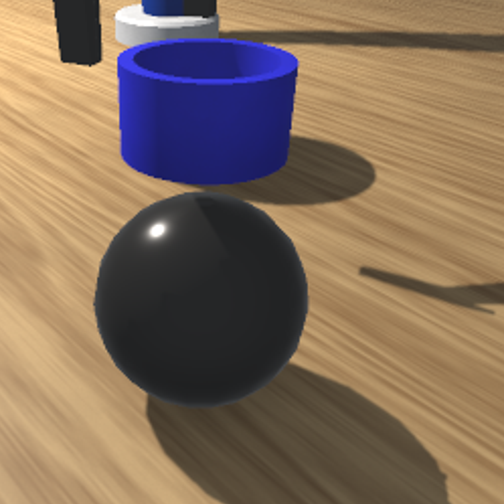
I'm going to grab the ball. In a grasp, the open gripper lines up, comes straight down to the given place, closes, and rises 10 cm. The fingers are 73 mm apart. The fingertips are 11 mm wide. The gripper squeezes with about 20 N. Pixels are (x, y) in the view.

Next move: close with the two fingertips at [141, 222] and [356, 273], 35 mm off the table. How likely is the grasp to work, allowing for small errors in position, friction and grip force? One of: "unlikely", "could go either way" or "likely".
unlikely
